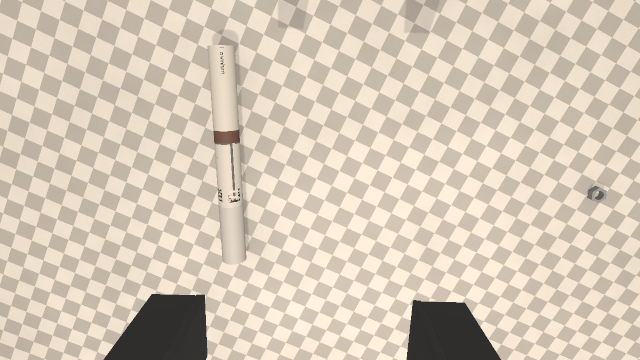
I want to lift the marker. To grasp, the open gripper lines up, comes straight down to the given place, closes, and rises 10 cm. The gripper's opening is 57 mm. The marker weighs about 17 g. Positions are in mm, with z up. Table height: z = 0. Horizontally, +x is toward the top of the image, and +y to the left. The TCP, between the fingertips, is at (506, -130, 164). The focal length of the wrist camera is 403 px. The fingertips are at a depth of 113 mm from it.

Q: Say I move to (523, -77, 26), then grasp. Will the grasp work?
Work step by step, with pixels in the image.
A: Open fingertips: (176, 160) and (272, 163)
Their height above the table: 26 mm
Way in: clear.
Between the pads: nothing. They close 10 mm short of it.
Answer: No
